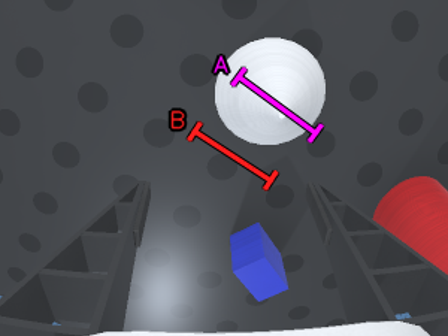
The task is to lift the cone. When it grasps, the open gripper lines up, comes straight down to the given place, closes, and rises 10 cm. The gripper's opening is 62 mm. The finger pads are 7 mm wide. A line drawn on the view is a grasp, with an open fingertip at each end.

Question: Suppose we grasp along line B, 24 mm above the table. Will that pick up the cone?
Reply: No.
